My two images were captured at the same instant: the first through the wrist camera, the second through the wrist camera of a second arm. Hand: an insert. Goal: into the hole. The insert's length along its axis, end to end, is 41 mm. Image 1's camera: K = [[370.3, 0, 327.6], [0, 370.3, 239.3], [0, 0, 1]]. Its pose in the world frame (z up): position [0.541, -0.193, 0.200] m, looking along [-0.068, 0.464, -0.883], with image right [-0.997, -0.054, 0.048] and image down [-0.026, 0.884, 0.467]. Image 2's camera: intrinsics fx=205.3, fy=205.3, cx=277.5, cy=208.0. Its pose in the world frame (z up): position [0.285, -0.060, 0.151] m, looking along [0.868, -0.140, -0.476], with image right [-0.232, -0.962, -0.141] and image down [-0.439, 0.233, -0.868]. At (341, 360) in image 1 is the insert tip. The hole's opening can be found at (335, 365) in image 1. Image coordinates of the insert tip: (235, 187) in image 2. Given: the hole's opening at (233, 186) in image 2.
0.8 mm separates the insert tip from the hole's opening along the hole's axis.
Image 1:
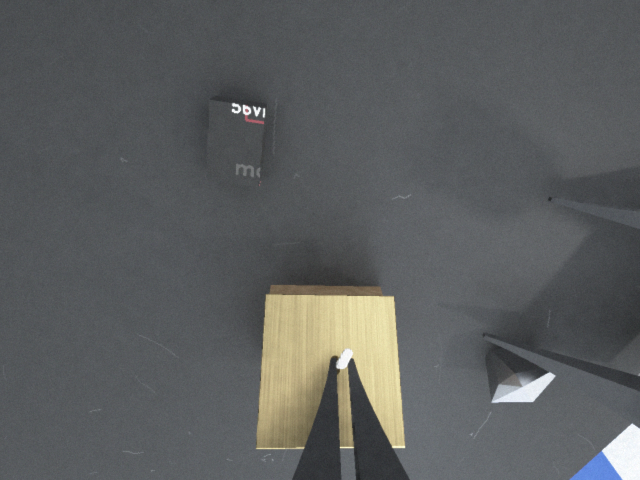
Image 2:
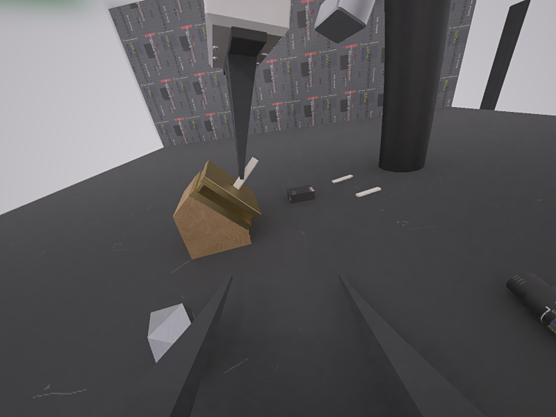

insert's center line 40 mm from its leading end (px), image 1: (344, 358)
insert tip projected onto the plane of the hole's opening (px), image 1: (341, 360)
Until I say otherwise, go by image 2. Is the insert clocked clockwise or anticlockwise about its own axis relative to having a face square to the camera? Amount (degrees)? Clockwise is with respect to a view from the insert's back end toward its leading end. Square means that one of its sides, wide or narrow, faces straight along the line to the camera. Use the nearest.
Hard to tell from this view: somewhere between 55° clockwise and 9° anticlockwise. A closer look or another angle would help.
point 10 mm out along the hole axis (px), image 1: (336, 364)
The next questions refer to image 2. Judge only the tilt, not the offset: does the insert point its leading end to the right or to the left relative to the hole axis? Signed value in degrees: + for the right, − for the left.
4
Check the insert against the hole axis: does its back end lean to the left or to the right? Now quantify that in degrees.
left, 4°
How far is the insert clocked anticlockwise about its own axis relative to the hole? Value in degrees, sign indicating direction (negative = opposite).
-29
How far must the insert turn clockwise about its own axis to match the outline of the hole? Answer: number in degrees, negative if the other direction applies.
-29
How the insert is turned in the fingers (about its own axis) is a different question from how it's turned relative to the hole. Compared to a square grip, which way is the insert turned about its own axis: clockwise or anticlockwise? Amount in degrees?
clockwise, 29°
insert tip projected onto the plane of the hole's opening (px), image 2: (235, 188)
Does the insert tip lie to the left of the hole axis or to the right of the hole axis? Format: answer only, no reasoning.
right
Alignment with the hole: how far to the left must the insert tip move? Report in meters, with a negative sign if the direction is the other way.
0.003
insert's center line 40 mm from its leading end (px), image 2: (255, 159)
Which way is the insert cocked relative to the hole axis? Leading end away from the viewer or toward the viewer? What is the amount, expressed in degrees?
toward, 3°
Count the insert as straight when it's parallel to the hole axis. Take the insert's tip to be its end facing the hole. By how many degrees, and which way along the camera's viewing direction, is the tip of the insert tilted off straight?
3° toward the camera
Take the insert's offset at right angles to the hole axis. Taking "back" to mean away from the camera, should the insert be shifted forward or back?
back
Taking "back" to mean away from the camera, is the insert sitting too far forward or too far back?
too far forward
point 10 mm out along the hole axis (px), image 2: (238, 179)
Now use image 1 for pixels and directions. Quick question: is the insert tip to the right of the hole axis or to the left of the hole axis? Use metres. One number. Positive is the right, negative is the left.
0.003
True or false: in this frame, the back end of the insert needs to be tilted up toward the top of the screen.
True
